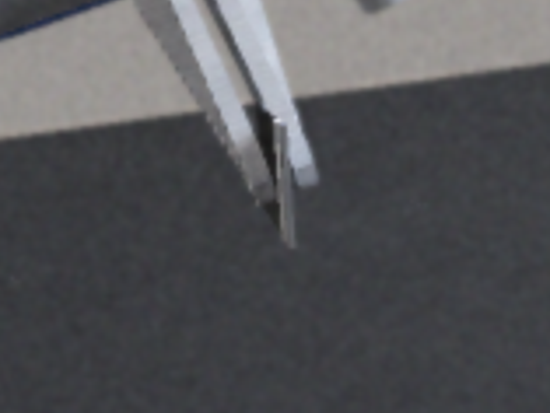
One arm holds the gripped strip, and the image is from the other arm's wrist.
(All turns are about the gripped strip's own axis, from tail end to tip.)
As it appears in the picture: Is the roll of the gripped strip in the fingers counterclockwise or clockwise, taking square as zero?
Clockwise
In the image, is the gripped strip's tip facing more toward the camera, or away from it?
Toward
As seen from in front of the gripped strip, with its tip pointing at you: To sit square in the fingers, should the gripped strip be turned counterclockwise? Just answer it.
Yes
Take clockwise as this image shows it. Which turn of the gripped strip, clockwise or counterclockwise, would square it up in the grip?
Counterclockwise
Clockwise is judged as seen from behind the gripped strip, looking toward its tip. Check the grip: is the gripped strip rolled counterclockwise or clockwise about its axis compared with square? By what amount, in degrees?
Counterclockwise, 16°
